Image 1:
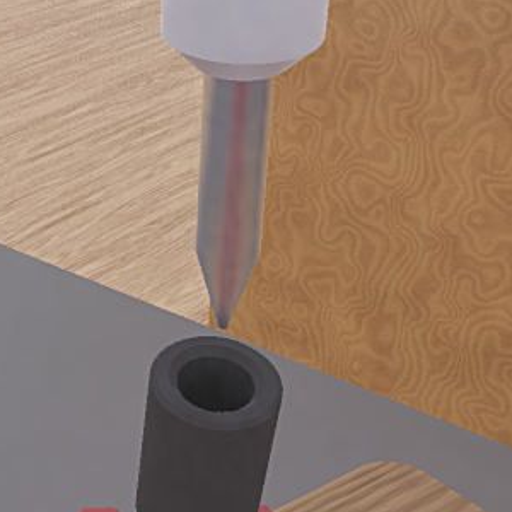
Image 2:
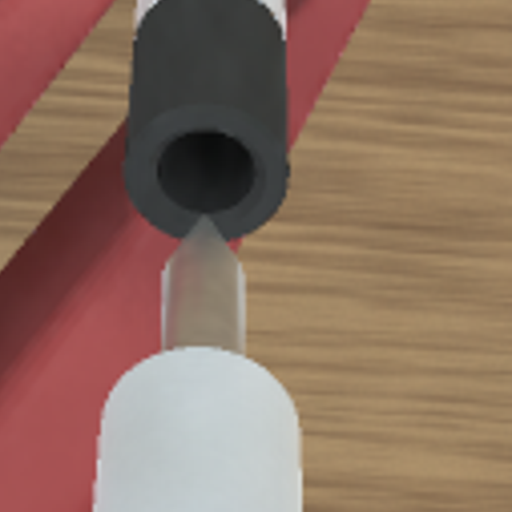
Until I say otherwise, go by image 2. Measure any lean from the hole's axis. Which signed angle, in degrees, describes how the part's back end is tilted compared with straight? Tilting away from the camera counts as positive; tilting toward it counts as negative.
-5°

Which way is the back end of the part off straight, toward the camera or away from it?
Toward the camera, by 5°.

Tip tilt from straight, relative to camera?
5° away from the camera.
